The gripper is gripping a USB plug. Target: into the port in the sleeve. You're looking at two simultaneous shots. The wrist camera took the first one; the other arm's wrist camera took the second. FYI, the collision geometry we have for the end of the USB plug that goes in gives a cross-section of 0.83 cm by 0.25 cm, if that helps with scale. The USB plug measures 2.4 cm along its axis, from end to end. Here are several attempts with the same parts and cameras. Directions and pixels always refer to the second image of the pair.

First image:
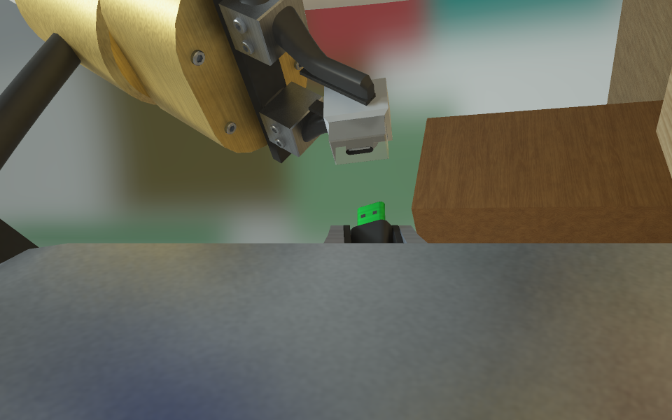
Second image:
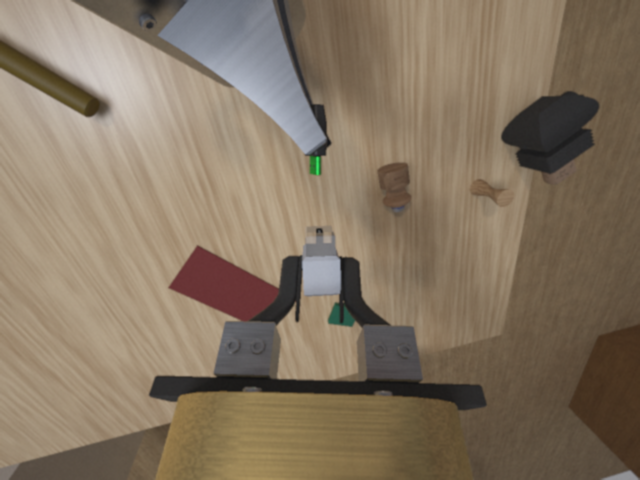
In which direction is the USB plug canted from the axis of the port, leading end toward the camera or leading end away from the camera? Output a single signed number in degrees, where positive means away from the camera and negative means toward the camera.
+2
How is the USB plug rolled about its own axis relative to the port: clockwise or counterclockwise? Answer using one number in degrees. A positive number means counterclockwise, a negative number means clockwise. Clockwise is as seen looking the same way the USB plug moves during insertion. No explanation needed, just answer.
+21
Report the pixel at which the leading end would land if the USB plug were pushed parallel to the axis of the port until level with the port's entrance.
[316, 228]

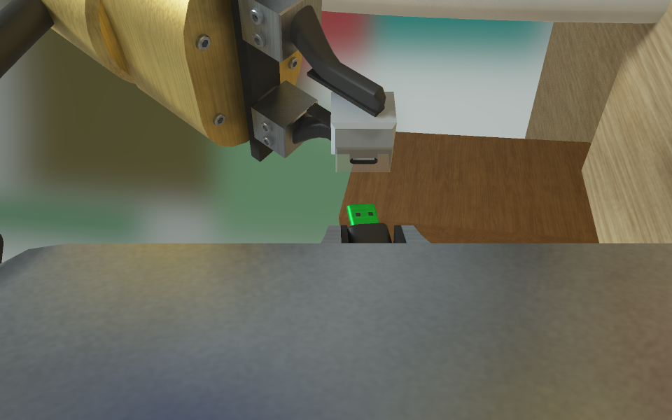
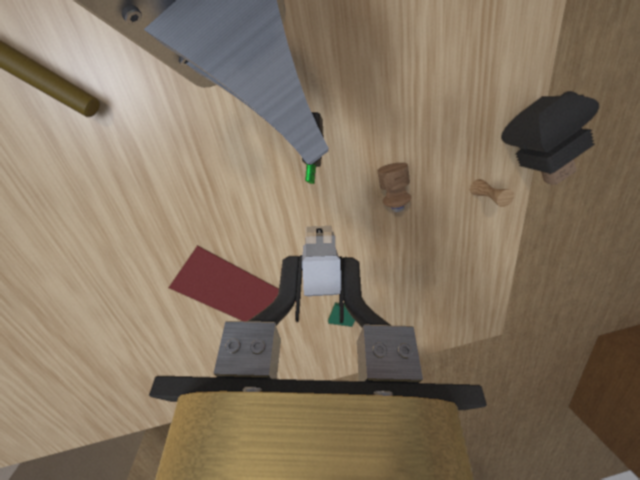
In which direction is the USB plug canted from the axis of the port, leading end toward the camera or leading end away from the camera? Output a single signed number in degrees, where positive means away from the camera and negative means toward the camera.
-11
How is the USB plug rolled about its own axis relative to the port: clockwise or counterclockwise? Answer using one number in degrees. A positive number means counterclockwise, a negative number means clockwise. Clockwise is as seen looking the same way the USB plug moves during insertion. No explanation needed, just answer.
-14
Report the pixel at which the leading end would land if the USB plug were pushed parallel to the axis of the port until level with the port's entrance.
[311, 231]
